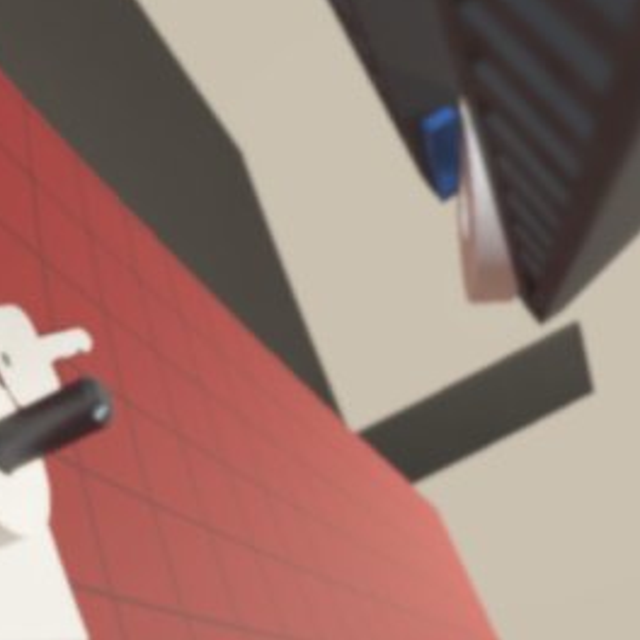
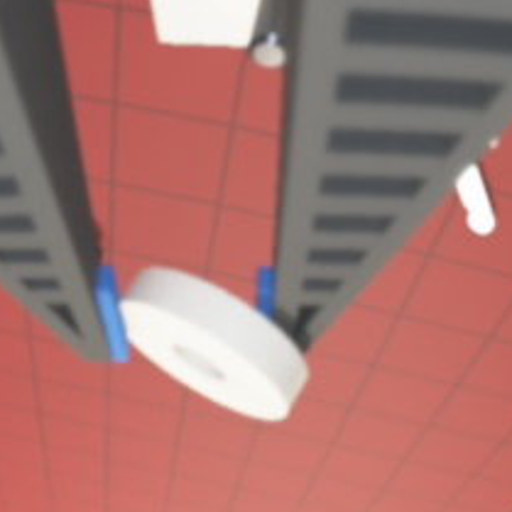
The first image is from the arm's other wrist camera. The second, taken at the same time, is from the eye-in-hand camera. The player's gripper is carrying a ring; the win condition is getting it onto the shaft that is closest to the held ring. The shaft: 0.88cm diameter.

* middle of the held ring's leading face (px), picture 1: [463, 207]
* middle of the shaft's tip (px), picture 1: [105, 396]
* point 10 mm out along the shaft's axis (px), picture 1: [160, 369]
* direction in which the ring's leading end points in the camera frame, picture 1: [-0.99, 0.05, -0.11]
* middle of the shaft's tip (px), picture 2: [268, 55]
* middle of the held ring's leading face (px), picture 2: [221, 327]
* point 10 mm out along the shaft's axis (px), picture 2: [261, 91]
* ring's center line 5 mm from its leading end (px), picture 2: [203, 355]
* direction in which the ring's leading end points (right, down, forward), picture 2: [0.52, -0.83, 0.22]
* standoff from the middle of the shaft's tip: 62.1 mm
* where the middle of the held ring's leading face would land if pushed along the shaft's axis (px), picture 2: [277, 45]
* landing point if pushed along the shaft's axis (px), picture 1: [94, 381]
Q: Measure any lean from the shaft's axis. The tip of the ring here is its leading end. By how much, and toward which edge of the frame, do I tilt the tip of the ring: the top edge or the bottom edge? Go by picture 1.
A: 22° toward the bottom edge
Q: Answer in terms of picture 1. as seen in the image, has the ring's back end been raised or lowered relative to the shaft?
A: it's been lowered.
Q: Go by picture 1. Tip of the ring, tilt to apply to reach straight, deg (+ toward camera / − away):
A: 4°
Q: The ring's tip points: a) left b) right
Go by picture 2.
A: b
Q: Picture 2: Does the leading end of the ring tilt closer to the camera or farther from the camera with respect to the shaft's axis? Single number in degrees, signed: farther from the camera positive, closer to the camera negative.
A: -10
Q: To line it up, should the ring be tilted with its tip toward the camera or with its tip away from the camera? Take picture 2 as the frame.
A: Tilt it 10° with its tip away from the camera.
